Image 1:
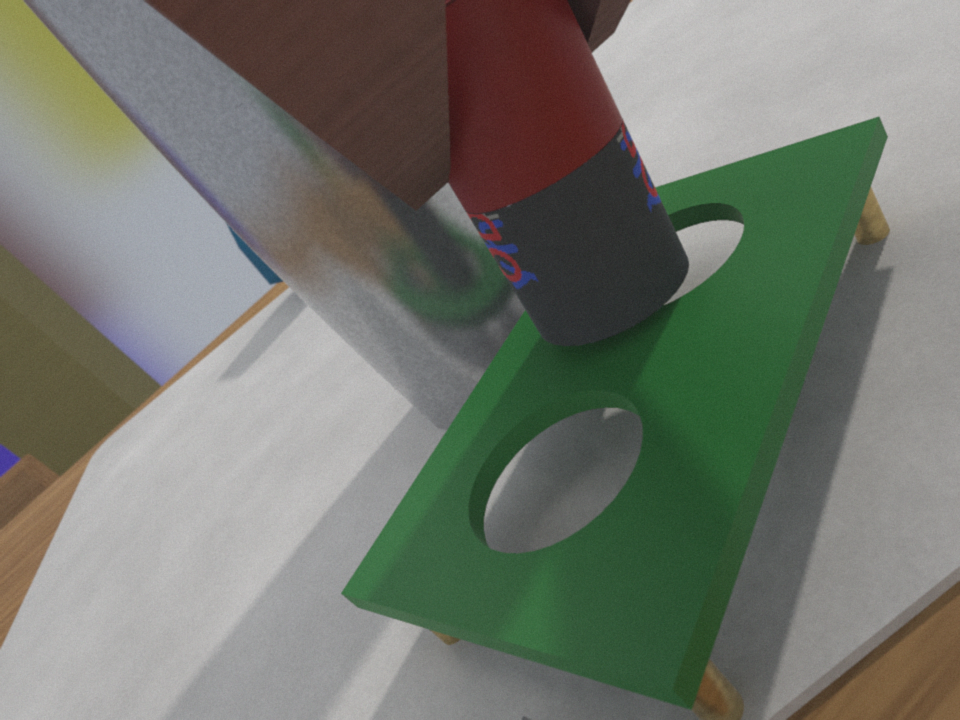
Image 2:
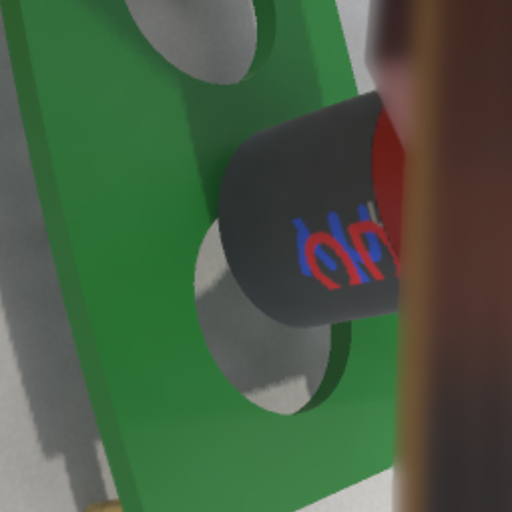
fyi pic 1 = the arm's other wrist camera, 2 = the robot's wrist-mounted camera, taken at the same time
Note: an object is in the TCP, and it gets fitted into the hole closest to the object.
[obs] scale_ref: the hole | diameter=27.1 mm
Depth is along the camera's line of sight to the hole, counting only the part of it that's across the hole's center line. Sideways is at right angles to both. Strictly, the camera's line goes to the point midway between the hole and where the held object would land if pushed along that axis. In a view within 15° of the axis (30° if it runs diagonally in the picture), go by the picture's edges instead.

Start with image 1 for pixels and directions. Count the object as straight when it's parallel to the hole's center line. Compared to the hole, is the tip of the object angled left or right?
Left.
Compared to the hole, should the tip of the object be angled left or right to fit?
Right.
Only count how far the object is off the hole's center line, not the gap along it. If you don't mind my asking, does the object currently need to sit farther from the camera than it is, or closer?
farther
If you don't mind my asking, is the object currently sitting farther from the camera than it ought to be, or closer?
closer
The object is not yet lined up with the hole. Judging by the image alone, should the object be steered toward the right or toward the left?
Toward the right
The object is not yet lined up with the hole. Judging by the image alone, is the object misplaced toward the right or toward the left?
Toward the left
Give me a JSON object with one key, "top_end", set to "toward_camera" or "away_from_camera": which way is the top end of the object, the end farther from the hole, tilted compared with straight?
{"top_end": "away_from_camera"}
